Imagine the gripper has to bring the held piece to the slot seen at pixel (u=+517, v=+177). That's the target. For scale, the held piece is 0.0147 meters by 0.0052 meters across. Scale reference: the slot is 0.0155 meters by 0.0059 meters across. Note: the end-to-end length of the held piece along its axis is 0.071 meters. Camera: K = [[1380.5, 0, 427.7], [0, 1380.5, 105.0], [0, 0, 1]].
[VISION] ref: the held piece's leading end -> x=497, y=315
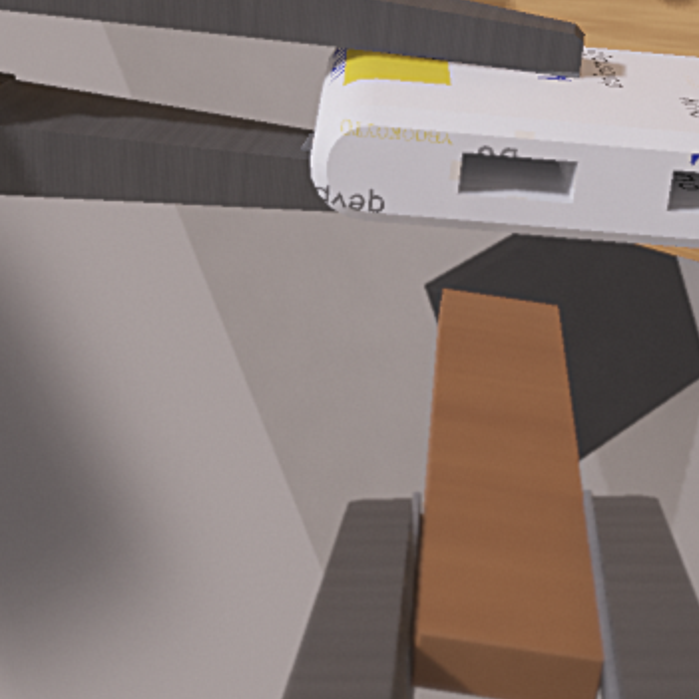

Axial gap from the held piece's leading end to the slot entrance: 11 mm
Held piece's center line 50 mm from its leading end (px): x=502, y=526
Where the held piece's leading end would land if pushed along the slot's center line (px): x=491, y=279

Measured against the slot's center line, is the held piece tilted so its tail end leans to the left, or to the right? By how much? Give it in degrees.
Left, 3°

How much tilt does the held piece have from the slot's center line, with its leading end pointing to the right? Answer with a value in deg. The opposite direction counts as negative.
3
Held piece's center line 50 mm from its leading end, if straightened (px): x=536, y=549
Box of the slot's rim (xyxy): [457, 151, 578, 203]

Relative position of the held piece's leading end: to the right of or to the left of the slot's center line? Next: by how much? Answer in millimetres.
Left, 6 mm

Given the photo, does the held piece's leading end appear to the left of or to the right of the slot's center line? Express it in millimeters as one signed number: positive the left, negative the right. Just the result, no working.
6

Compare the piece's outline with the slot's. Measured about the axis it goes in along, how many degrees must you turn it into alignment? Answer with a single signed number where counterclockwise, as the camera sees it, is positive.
+3 degrees
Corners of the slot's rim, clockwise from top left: x=462, y=151, x=578, y=161, x=572, y=203, x=457, y=193
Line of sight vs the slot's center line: 21°

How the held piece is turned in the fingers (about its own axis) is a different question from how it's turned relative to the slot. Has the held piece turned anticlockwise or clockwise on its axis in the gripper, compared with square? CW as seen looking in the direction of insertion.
Clockwise

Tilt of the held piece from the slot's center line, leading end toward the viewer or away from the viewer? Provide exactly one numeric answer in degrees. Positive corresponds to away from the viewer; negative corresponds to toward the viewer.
3

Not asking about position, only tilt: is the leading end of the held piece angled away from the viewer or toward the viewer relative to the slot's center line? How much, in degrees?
Away, 3°

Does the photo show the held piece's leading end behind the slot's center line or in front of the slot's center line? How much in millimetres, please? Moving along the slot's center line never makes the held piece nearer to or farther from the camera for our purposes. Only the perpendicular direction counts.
Behind, 14 mm
